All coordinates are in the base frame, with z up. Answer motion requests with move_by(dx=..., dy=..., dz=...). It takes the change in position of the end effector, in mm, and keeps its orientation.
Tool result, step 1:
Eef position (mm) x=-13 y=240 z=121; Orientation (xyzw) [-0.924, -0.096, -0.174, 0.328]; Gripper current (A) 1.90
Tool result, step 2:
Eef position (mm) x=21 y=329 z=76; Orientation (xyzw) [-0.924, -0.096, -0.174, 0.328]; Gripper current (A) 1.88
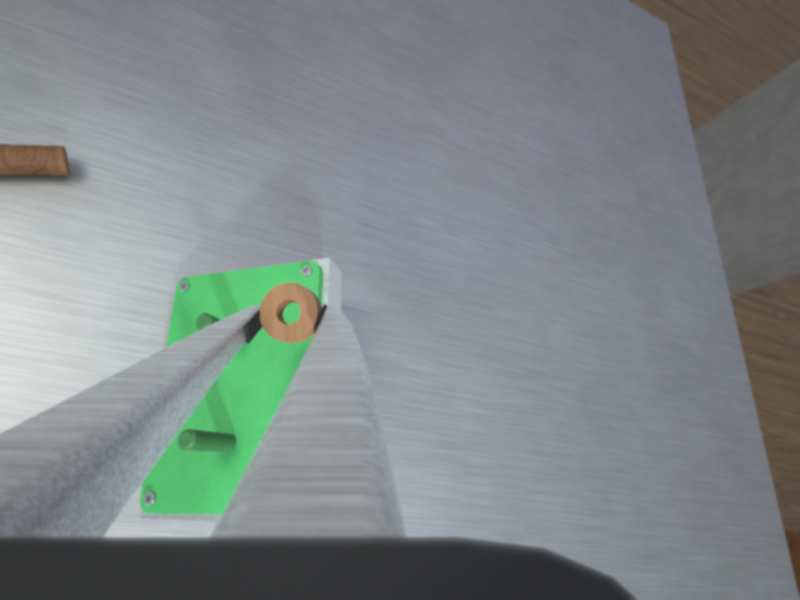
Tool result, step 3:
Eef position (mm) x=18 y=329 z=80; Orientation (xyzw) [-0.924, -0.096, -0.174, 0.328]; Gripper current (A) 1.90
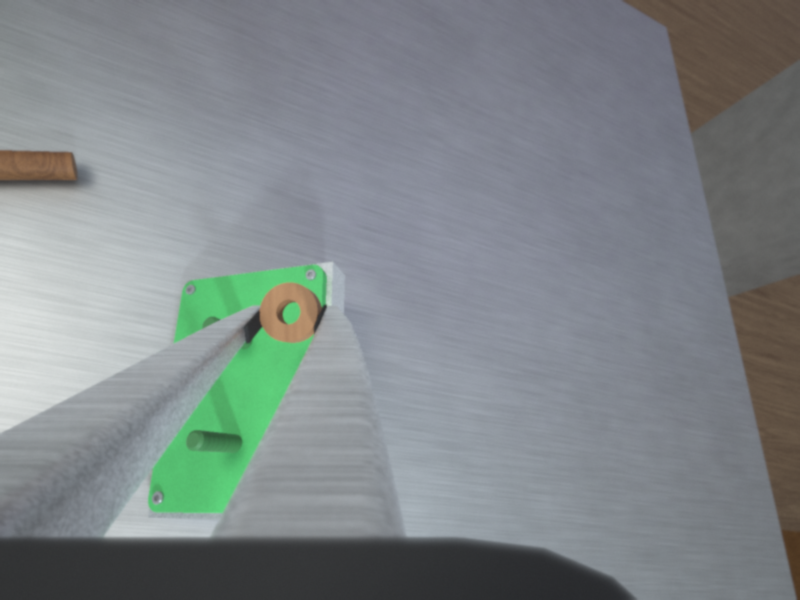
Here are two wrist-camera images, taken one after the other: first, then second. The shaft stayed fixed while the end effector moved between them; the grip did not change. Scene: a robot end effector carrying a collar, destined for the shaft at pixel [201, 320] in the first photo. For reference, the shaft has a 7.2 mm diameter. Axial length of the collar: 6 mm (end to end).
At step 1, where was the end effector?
x=-13 y=240 z=121
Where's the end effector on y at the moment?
329
